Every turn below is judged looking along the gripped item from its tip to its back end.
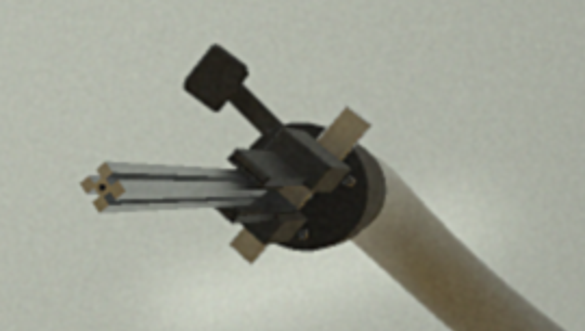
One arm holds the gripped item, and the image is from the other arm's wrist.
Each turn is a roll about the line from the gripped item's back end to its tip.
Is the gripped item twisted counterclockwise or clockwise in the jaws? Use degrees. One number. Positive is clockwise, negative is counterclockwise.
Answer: 12
